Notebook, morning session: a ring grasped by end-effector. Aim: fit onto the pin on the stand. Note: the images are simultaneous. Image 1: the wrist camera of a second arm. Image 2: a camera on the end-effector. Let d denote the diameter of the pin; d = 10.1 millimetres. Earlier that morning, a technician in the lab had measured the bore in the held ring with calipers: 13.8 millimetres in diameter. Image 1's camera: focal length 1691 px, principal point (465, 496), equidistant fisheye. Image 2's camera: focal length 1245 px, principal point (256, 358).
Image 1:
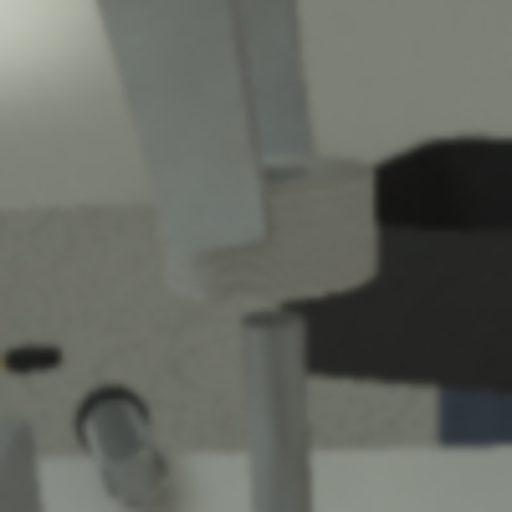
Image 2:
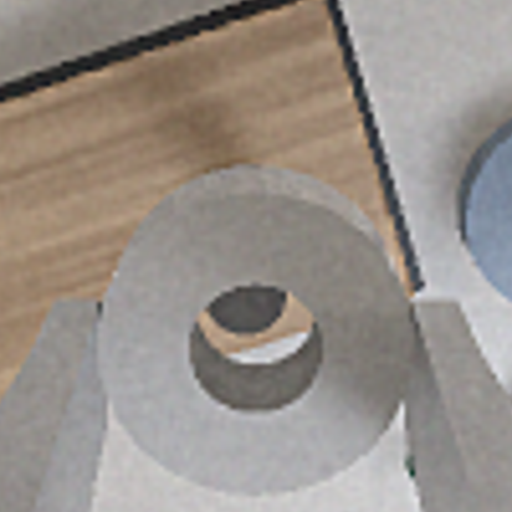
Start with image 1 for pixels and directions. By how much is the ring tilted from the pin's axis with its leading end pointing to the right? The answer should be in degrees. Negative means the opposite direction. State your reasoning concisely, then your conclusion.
Leading end at (271, 275)
10 mm back along its center line: (267, 212)
If it were straight, that would be at (267, 212)
The difference has a component of 0.1 px to the left
At about 6.53 px/mm, that's 0.1 / 6.53 = 0.0 mm
Its rear end leans asin(0.0 / 10) = 0° that way
So: 0

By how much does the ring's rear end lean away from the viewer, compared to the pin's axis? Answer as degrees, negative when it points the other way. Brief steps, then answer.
If it were straight, the ring would be seen about 76° from end-on
It's seen about 76° from end-on
Its rear end leans 76 - 76 = 0°
So: 0
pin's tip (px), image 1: (271, 318)
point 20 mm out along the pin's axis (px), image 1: (264, 193)
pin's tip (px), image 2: (245, 295)
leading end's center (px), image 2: (256, 307)
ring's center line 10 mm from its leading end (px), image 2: (256, 332)
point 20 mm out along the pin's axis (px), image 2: (243, 346)
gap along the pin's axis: 7.3 mm
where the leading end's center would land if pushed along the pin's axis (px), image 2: (256, 290)
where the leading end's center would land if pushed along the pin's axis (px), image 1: (273, 320)

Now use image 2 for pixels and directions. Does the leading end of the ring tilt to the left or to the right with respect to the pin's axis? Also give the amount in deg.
0°
